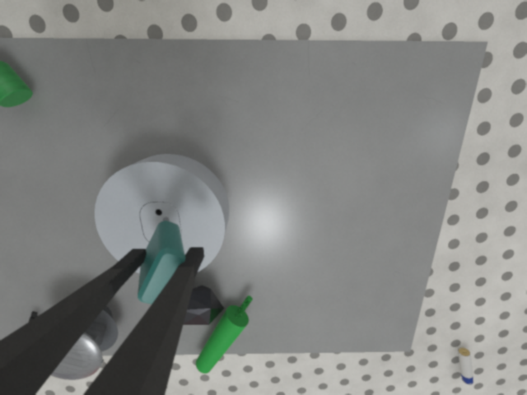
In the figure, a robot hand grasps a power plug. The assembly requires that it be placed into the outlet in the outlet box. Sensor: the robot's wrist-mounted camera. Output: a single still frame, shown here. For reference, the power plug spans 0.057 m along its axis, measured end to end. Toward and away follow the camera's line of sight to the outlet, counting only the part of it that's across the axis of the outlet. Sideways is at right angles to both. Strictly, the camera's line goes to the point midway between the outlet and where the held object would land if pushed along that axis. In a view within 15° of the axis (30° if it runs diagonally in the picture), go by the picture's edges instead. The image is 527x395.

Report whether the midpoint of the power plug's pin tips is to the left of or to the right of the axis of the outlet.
Right

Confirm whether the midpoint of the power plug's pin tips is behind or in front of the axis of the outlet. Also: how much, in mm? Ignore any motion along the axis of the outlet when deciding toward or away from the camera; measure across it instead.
0 mm

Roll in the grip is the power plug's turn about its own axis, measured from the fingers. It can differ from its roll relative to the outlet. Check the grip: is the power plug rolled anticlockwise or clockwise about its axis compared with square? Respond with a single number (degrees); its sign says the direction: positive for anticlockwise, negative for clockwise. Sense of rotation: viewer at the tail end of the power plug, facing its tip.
-32

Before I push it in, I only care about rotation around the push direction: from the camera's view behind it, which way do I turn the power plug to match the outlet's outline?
Counterclockwise

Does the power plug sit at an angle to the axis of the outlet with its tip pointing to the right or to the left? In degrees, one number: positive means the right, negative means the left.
-15

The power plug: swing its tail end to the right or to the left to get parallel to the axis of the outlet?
Left
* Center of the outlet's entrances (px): [160, 224]
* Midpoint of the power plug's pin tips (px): [160, 231]
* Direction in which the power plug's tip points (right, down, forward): [-0.36, -0.31, 0.88]
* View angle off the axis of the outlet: 32°
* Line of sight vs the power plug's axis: 25°
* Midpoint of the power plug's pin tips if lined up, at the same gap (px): [157, 228]
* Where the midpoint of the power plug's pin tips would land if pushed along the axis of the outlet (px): [163, 227]
